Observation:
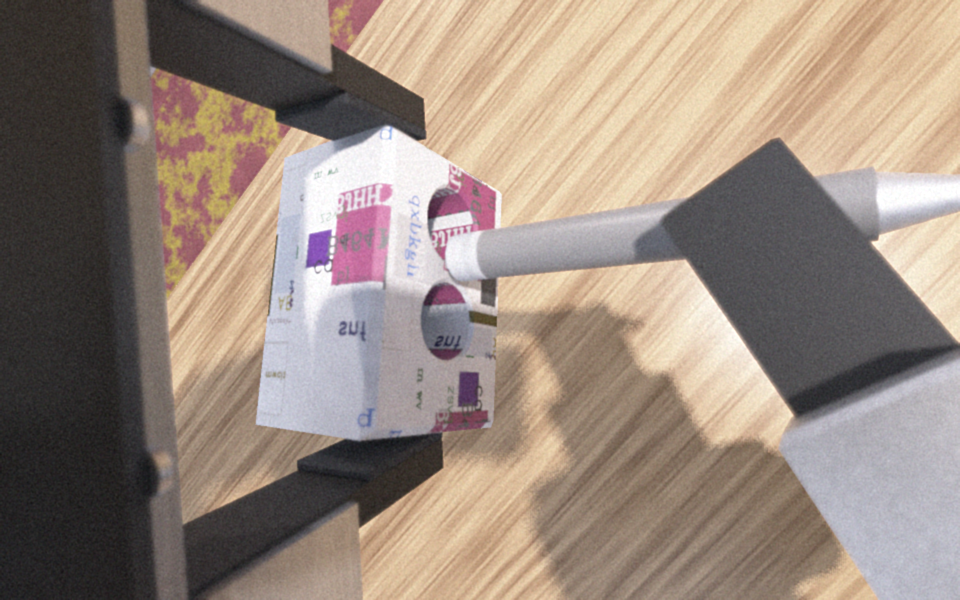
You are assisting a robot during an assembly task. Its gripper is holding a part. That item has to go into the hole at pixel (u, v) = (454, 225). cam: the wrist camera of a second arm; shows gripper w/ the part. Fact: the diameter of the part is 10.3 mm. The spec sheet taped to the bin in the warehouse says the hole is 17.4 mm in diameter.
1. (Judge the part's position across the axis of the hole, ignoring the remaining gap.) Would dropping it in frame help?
No

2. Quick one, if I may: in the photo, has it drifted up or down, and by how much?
Down, 7.4 mm

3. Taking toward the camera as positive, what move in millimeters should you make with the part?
-3.7 mm

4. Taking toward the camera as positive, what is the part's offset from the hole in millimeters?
3.7 mm

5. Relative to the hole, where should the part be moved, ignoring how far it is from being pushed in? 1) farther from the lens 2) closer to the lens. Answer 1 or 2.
1
